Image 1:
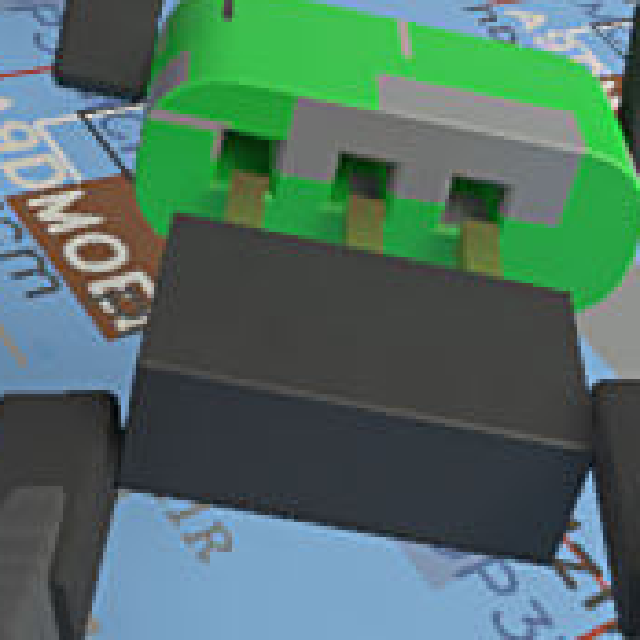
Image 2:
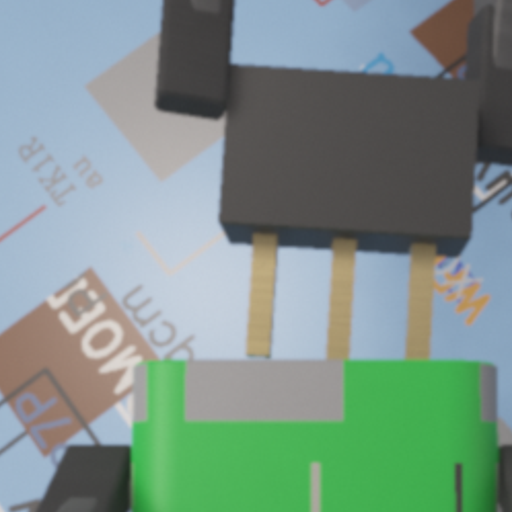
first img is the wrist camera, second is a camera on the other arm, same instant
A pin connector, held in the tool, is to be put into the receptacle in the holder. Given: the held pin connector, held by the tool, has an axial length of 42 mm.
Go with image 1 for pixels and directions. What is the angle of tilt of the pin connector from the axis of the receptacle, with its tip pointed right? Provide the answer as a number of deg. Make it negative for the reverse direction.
3.2
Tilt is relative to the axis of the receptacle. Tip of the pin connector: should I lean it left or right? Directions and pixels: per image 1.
Left.
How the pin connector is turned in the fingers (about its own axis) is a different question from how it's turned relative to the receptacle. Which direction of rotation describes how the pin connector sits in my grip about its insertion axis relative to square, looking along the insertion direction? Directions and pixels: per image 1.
Clockwise
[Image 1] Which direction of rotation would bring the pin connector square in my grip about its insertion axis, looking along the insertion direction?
Counterclockwise
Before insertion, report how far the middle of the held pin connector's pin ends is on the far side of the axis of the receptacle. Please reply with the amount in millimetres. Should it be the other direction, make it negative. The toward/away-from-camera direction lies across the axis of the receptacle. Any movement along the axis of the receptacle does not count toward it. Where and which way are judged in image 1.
3
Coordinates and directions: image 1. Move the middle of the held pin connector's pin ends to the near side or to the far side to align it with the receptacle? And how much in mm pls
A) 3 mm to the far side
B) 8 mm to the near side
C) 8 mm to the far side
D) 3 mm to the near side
D
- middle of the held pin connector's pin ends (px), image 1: [362, 213]
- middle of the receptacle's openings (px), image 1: [361, 186]
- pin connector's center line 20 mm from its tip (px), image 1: [358, 318]
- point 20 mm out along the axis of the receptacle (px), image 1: [369, 291]
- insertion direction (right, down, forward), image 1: [-0.05, -0.54, 0.84]
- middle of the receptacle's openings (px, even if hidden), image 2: [342, 365]
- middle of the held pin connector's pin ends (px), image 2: [337, 361]
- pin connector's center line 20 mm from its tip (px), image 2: [345, 231]
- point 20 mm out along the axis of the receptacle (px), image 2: [342, 233]
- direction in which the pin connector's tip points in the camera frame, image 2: [-0.06, 1.00, -0.07]
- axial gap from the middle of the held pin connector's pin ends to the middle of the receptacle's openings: 1 mm
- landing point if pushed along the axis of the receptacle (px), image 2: [337, 367]
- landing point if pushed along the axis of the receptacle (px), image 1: [362, 208]
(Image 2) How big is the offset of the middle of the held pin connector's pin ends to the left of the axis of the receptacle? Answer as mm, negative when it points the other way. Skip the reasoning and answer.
1
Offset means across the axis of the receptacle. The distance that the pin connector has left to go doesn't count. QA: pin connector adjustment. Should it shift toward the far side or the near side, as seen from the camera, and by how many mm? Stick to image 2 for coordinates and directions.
Near side, 2 mm
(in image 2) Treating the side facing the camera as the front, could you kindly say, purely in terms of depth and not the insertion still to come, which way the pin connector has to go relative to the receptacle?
Toward the front
